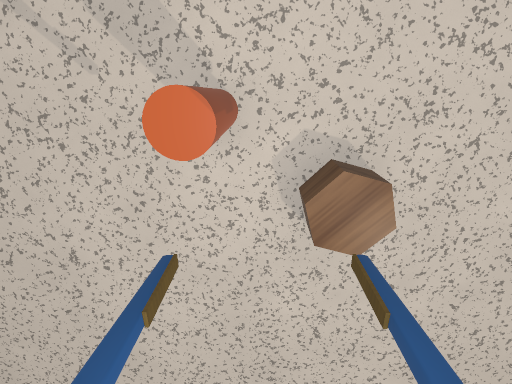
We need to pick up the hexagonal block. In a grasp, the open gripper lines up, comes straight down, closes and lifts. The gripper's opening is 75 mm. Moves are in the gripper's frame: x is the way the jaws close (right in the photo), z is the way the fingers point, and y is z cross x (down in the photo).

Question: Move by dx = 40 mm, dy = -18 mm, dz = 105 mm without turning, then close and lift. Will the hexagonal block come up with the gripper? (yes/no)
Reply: no

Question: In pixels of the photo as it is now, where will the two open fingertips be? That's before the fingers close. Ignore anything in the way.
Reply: [266, 161] and [364, 160]

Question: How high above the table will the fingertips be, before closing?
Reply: 16 mm
